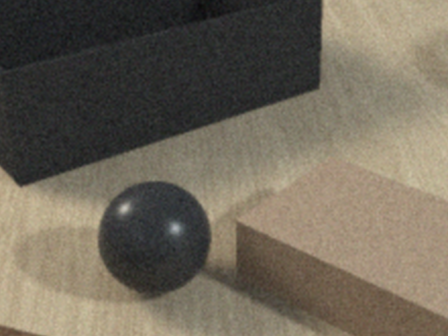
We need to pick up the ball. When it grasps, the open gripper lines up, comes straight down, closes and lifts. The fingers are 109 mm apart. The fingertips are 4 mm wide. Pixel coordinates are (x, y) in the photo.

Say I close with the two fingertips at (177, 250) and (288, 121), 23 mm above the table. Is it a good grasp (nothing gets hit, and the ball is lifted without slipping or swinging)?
No.
